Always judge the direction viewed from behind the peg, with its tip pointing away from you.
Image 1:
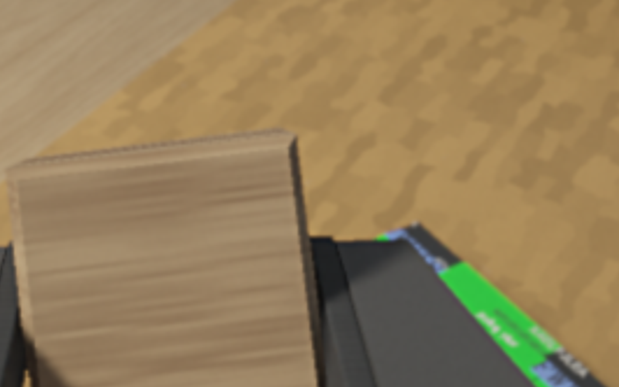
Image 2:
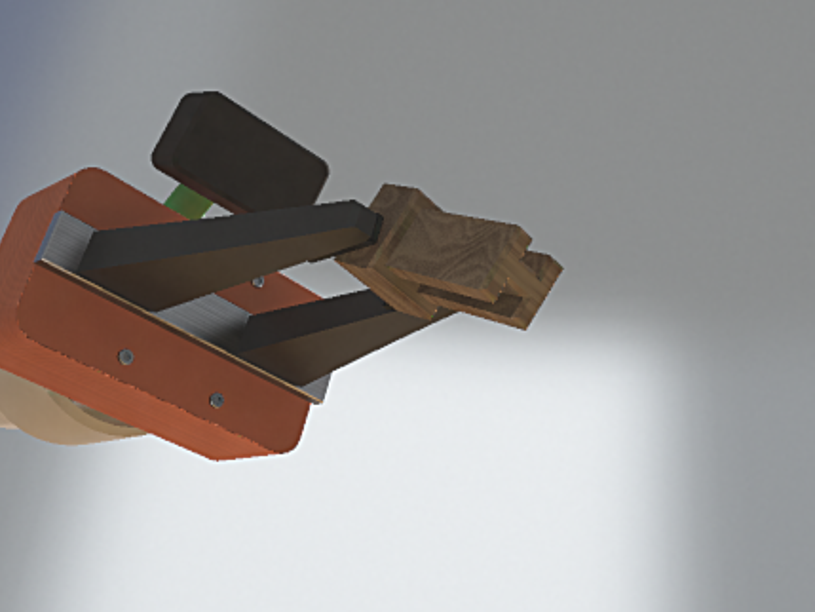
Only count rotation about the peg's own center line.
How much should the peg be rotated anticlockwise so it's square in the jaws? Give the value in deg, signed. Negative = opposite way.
-6
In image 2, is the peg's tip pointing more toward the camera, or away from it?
Toward
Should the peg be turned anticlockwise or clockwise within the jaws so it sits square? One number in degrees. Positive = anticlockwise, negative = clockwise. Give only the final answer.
-6
